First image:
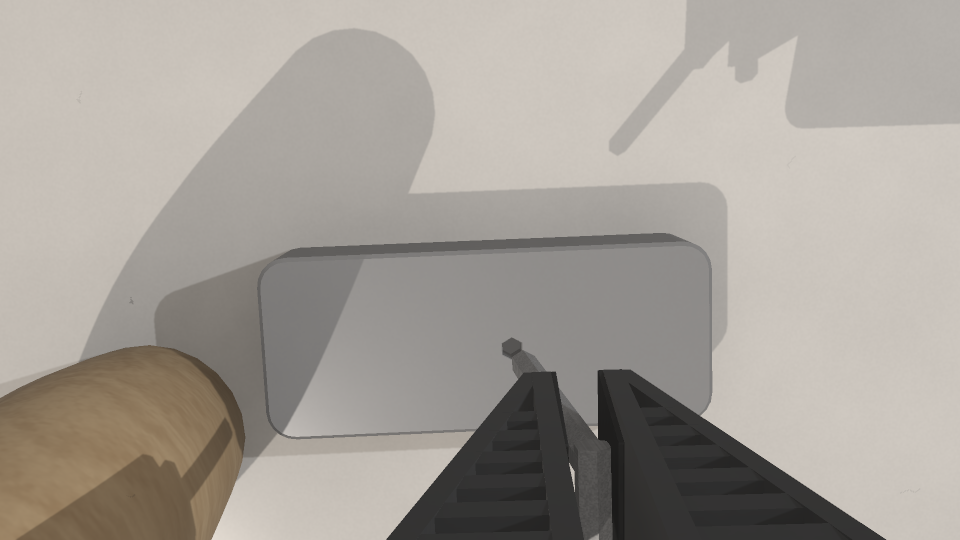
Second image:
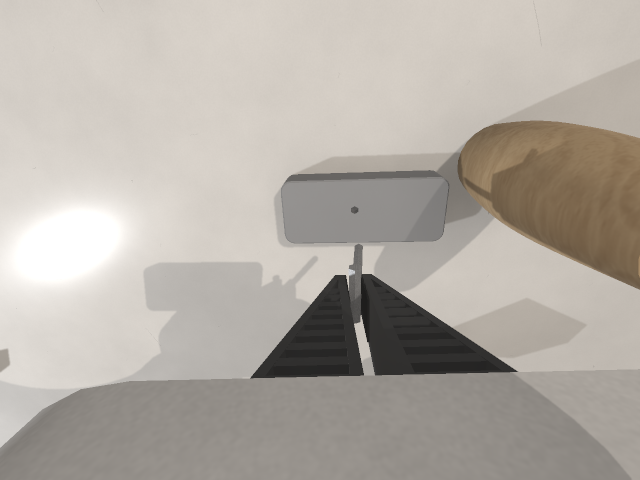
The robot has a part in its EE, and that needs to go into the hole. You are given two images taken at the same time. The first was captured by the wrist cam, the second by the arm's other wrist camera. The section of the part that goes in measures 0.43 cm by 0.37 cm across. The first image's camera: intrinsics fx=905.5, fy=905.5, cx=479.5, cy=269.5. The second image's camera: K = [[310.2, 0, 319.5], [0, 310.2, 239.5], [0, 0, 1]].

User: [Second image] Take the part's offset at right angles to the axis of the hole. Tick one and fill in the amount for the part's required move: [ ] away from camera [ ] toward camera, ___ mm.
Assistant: Toward camera, 6.1 mm
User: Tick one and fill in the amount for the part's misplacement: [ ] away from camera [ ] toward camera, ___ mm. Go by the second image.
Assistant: Away from camera, 6.1 mm
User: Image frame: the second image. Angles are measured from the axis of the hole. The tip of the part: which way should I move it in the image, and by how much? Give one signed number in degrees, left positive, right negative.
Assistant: 5°
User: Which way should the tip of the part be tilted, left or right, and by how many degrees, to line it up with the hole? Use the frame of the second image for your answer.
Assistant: Left, 5 degrees
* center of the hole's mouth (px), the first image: (512, 348)
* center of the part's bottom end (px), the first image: (523, 362)
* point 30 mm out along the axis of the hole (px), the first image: (522, 387)
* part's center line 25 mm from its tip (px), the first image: (551, 403)
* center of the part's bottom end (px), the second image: (358, 247)
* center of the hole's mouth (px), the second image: (354, 210)
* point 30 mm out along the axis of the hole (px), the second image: (357, 229)
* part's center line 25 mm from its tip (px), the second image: (357, 275)
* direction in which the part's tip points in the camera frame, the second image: [0.14, -0.41, 0.90]
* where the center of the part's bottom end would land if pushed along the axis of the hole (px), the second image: (355, 220)
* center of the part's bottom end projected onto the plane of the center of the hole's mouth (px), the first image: (509, 319)
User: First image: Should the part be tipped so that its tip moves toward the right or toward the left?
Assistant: Its tip should move toward the right.
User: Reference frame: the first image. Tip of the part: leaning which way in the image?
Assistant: Left
